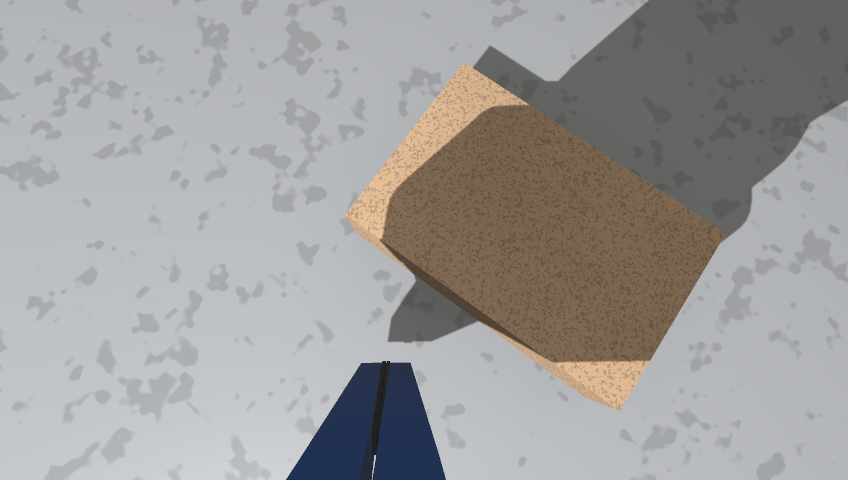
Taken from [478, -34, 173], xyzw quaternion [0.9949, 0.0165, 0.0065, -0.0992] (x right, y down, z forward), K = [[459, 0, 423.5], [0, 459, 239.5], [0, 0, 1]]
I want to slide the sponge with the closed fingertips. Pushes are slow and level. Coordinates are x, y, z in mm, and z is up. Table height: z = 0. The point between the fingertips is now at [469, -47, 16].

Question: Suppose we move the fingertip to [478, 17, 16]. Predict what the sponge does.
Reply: It slides, and turns clockwise by about 25° (seen from above).

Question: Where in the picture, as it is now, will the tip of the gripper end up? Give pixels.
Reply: [421, 186]

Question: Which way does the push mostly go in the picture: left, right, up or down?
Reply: up

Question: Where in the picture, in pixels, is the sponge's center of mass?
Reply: [525, 233]

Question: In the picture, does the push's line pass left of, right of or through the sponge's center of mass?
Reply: Left of it

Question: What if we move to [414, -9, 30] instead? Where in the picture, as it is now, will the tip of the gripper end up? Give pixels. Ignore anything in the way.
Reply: [214, 243]

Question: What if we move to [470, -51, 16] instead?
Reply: [390, 383]
